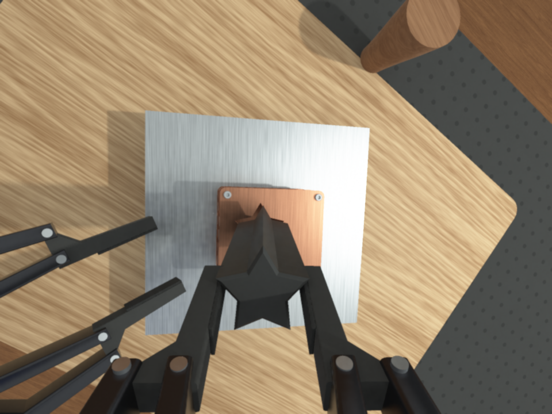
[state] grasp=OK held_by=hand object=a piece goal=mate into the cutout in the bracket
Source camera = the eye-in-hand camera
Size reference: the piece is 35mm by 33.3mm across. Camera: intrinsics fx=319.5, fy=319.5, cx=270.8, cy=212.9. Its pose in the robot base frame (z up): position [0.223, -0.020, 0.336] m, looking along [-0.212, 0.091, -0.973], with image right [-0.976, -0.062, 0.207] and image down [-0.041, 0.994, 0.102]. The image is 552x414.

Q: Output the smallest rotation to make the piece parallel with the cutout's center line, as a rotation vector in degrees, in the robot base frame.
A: [4, -10, 0]

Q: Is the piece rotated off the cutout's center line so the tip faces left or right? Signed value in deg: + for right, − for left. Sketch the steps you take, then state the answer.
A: Tip at (263, 230)
50 mm back along its center line: (262, 249)
If it were straight, that would be at (279, 244)
The difference has a component of 16.0 px left
At about 1.75 px/mm, that's 16.0 / 1.75 = 9.1 mm
Its back end leans asin(9.1 / 50) = 10° that way, so its tip points right
Answer: 10

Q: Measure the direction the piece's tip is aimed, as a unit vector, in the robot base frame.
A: [-0.18, -0.07, -0.98]

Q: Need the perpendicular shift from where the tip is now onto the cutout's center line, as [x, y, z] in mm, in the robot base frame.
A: [-0.7, 1.3, 0.0]

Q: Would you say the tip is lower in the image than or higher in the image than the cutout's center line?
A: higher

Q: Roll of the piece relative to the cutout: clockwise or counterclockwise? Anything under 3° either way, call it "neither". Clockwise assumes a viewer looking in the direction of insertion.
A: neither

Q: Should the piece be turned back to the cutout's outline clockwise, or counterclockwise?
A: clockwise

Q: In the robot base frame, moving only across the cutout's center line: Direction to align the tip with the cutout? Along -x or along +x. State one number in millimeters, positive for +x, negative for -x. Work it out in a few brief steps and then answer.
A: Move right ≈ 0.6 mm, along [-1.00, -0.06, 0.00]
Move toward the bottom of the picture ≈ 1.3 mm, along [-0.06, 1.00, 0.00]
x: 0.6 × -1.0 + 1.3 × -0.06 = -0.7 mm
Answer: -0.7

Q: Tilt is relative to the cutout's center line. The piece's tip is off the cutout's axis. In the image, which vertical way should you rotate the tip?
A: Down

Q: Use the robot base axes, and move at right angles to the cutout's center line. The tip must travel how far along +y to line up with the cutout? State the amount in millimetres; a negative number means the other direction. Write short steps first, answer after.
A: Move right ≈ 0.6 mm, along [-1.00, -0.06, 0.00]
Move toward the bottom of the picture ≈ 1.3 mm, along [-0.06, 1.00, 0.00]
y: 0.6 × -0.06 + 1.3 × 1.0 = 1.3 mm
Answer: 1.3

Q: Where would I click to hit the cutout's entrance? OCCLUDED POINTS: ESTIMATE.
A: (259, 228)

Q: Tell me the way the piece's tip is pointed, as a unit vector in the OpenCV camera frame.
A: [-0.02, -0.16, 0.99]

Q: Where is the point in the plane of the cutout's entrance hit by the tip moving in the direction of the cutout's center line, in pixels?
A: (258, 227)
